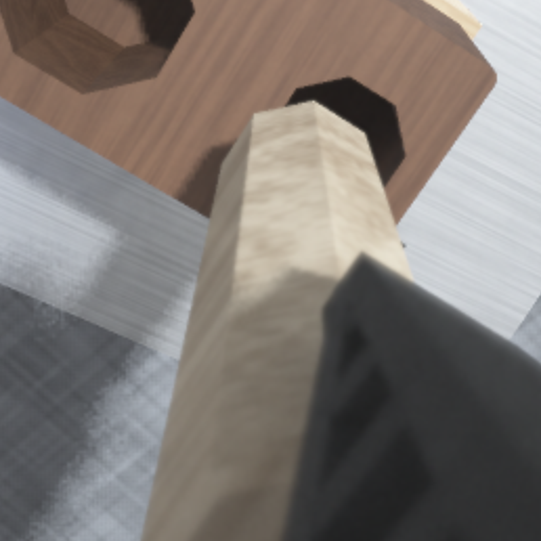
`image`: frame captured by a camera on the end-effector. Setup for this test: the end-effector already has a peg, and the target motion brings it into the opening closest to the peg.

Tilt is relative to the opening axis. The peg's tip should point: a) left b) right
b
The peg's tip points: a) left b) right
a
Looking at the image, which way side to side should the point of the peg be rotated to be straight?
Right
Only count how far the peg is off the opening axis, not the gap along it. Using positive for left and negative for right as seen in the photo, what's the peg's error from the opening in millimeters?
+7.6 mm
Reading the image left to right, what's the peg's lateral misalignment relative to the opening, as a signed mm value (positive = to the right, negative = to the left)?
-7.6 mm
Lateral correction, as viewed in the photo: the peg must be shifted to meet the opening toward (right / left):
Right
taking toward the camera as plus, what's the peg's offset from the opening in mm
+4.1 mm
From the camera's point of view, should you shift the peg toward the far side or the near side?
The far side
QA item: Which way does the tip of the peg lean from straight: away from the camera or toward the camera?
The tip leans 2.5° away from the camera.
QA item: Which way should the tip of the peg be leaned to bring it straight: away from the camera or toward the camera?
The tip should be leaned 2.5° toward the camera.
